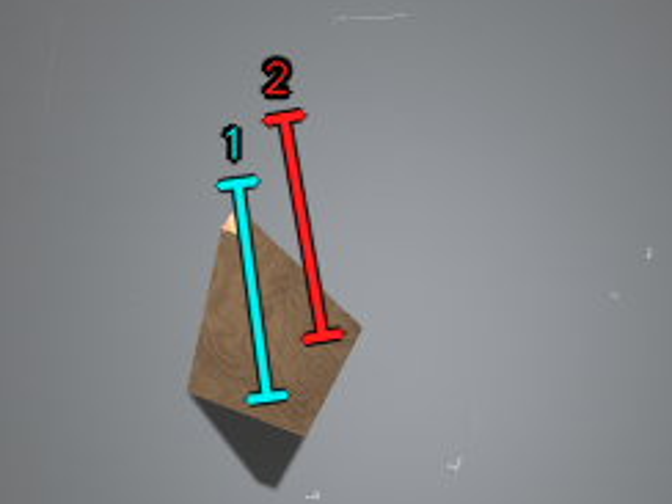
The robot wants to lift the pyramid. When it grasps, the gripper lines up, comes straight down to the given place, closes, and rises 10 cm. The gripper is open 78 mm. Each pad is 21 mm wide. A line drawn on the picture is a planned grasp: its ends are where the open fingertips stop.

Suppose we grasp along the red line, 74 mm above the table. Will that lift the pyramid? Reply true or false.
false
